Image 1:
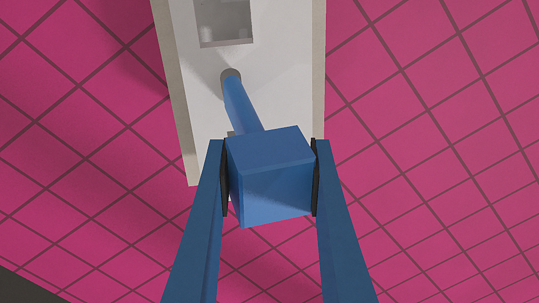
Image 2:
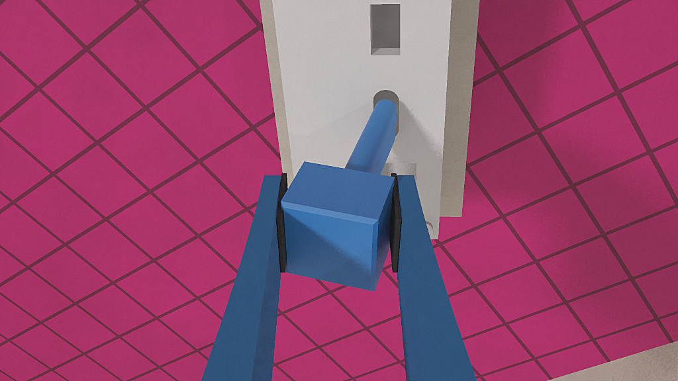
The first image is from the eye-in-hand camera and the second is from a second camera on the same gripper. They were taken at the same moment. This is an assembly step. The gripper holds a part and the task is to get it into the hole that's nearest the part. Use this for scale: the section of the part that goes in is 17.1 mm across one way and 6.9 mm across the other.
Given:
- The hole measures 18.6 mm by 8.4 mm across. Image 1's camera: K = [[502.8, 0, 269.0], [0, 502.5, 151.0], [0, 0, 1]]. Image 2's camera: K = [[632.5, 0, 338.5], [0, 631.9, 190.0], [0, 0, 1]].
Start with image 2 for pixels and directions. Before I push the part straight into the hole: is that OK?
No. Tilt the part's rear end 10.5° right, pivoting on its tip. Roll it 3.1° counterclockwise, as seen from its rear end. Then slide it straight in.
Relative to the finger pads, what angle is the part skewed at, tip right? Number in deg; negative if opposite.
16.5
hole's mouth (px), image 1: [231, 88]
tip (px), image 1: [232, 94]
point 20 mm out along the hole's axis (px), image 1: [234, 115]
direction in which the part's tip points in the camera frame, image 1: [-0.28, -0.59, 0.75]
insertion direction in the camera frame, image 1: [-0.10, -0.61, 0.78]
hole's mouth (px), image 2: [386, 115]
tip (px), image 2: [385, 123]
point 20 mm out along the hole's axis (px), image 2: [383, 149]
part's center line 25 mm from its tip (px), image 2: [365, 167]
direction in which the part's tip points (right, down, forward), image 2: [0.28, -0.59, 0.76]
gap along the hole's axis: 5 mm
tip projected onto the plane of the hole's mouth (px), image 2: [386, 115]
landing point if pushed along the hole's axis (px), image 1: [231, 88]
